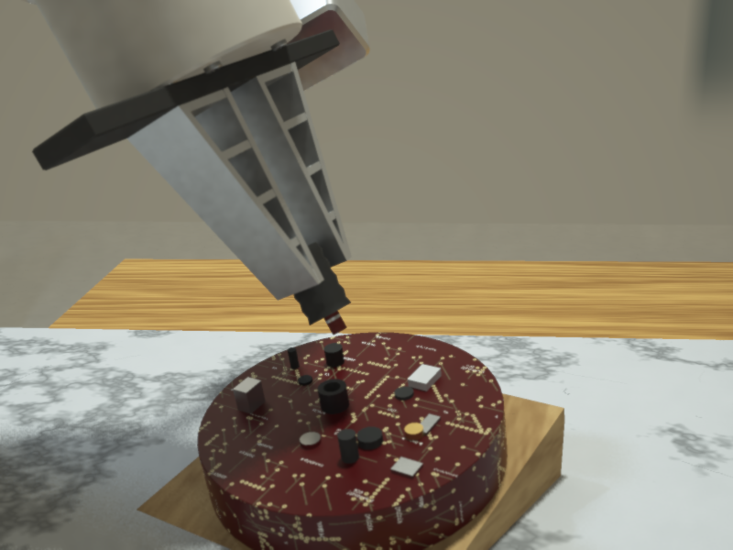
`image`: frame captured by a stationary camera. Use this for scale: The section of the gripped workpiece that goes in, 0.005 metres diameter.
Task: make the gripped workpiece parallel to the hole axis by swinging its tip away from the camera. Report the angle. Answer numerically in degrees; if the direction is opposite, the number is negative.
27
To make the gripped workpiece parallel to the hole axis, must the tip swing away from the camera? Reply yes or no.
Yes
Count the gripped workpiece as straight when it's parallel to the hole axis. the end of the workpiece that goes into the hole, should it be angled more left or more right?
left
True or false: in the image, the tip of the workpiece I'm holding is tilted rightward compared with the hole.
True
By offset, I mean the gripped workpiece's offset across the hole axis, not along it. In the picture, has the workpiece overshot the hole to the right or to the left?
It has overshot to the right.
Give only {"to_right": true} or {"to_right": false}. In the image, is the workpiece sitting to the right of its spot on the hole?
{"to_right": true}
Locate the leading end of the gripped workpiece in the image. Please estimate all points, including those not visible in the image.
[340, 331]
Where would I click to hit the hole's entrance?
[331, 387]
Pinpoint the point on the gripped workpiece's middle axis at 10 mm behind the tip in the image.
[324, 302]
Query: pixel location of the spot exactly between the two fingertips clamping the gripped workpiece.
[315, 278]
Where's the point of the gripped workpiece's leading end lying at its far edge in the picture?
[341, 330]
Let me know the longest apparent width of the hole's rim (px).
18
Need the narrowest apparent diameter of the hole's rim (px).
9
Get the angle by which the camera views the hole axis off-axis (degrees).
57
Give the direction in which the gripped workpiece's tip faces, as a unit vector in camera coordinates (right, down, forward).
[0.48, 0.88, 0.00]
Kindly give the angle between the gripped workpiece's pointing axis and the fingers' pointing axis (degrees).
10
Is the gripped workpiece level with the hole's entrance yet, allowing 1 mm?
No
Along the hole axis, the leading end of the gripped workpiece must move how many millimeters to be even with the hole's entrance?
18.8 mm
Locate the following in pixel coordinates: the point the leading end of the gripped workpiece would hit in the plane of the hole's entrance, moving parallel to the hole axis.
[348, 382]
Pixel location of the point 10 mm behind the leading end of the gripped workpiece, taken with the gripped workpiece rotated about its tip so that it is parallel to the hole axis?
[335, 302]
